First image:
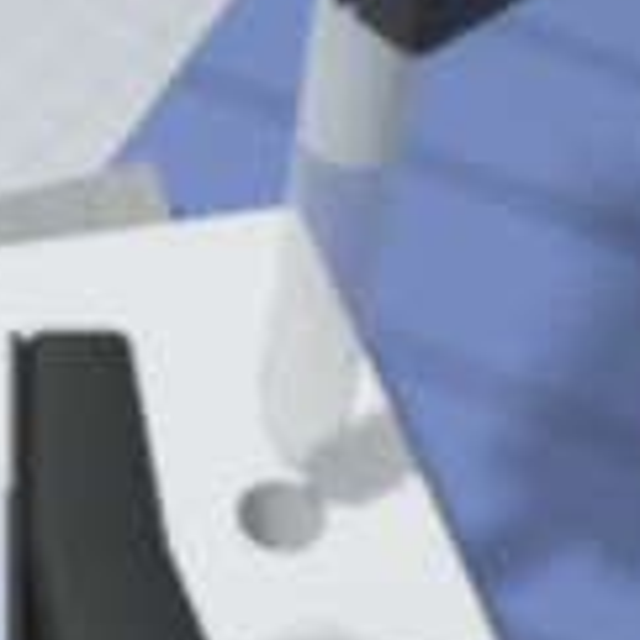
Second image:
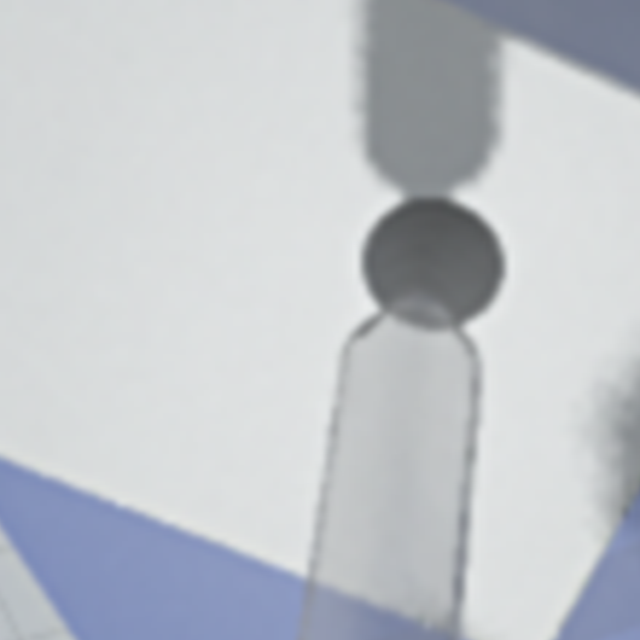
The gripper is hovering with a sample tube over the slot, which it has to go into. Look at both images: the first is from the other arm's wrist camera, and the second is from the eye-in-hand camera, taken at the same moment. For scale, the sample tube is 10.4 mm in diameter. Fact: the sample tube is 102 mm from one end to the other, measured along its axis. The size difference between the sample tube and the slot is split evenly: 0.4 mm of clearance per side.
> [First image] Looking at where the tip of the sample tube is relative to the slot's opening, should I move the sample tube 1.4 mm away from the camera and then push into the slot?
Not yet. That move goes the wrong way. Move the sample tube 1.4 mm toward the camera. Then guide it straight in.
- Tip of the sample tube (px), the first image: (294, 462)
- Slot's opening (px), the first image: (281, 515)
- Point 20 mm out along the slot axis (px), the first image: (304, 407)
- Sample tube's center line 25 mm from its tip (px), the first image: (320, 314)
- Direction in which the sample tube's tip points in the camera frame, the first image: [-0.01, 0.62, 0.78]
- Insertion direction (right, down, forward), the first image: [-0.03, 0.61, 0.79]
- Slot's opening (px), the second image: (433, 264)
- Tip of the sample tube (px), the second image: (418, 306)
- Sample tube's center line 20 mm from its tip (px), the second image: (401, 451)
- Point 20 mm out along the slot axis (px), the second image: (423, 400)
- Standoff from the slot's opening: 8.6 mm
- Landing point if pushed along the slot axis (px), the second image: (423, 250)
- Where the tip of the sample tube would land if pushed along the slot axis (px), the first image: (284, 507)

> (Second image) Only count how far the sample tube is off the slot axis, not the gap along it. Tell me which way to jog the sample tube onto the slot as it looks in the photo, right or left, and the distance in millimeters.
Right, 0.8 millimeters

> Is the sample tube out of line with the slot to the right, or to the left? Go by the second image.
left
